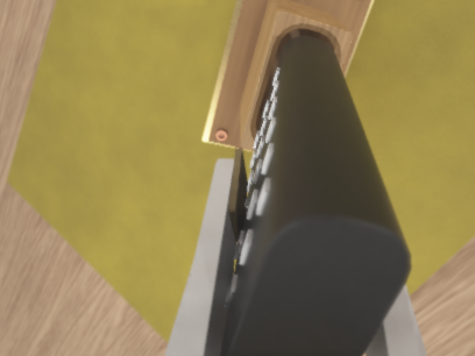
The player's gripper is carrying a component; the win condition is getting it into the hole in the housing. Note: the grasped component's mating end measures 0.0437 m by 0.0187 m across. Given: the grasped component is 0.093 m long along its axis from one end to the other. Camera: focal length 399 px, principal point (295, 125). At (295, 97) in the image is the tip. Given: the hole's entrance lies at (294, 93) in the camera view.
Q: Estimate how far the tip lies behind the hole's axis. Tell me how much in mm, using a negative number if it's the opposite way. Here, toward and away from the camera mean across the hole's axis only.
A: 0
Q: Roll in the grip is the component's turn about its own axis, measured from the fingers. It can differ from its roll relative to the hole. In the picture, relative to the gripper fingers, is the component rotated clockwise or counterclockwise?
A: It's rotated clockwise.
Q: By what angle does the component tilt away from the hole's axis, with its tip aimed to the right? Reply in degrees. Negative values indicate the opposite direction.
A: 6.2
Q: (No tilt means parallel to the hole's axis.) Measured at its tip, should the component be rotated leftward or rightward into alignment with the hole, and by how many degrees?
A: Leftward, 6.2°
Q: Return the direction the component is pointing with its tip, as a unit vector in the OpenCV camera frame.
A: [-0.01, -0.43, 0.90]
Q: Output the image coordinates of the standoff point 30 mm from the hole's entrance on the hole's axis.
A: (306, 128)
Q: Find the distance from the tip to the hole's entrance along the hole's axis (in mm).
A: 4 mm
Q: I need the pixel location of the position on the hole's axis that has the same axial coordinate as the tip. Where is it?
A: (295, 97)
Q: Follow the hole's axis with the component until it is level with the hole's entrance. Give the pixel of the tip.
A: (294, 93)
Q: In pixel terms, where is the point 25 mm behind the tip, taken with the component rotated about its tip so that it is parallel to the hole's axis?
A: (306, 128)
